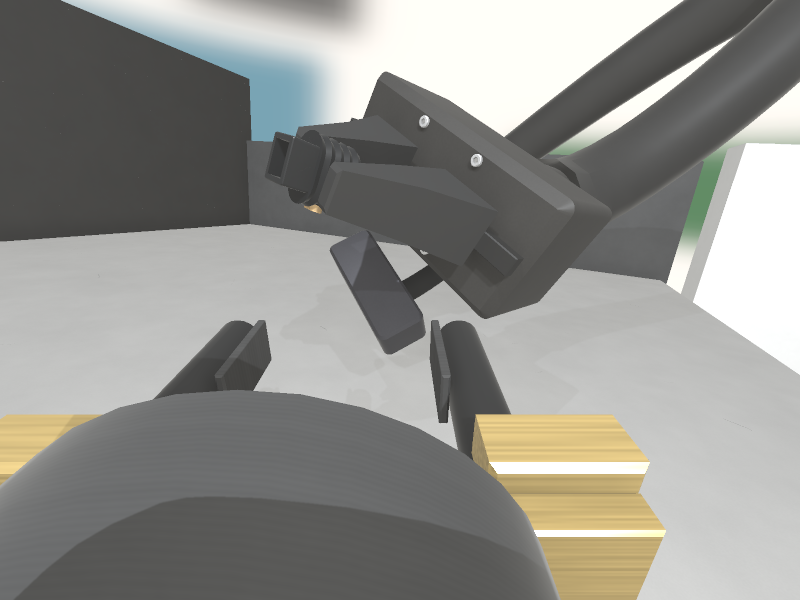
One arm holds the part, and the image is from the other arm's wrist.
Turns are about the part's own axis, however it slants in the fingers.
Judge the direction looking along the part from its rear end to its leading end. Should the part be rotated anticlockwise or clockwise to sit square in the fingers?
anticlockwise
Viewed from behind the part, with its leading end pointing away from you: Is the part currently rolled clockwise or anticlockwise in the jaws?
clockwise
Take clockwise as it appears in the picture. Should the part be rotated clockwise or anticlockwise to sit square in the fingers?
clockwise
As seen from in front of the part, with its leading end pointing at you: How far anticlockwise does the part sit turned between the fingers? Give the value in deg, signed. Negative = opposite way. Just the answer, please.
18
